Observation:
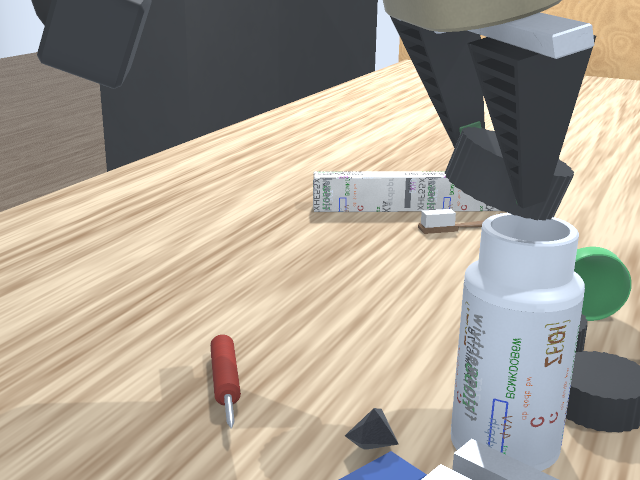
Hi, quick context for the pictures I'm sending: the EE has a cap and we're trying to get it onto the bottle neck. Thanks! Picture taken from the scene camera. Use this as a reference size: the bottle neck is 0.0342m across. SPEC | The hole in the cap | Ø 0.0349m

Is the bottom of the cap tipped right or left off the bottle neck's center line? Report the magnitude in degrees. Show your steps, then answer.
Bottom at (499, 193)
10 mm back along its center line: (510, 166)
If it were straight, that would be at (501, 165)
The difference has a component of 9.0 px right
At about 3.02 px/mm, that's 9.0 / 3.02 = 3.0 mm
Its top leans asin(3.0 / 10) = 17° that way, so its bottom points left
=> Left, 17°
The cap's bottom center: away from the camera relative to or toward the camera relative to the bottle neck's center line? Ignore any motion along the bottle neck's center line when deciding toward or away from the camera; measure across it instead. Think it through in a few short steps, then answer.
Bottom at (499, 193), bottle neck at (530, 227)
Gap along the axis ≈ 15.9 mm
Pushed straight on, it lands at (494, 236)
Its miss has a component of 12.5 px toward the camera
Scale that way ≈ 0.96 px/mm
Offset = 12.5 / 0.96 = 13.0 mm
=> Toward
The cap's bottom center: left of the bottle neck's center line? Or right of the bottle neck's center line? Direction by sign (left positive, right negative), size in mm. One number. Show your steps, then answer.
Bottom at (499, 193), bottle neck at (530, 227)
Gap along the axis ≈ 15.9 mm
Pushed straight on, it lands at (494, 236)
Its miss has a component of 34.2 px left
Scale that way ≈ 2.89 px/mm
Offset = 34.2 / 2.89 = 11.8 mm
=> 11.8
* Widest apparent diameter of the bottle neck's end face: 93 px
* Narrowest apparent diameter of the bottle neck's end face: 30 px
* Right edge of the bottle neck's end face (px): (577, 232)
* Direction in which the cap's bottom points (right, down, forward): [-0.31, 0.87, 0.38]
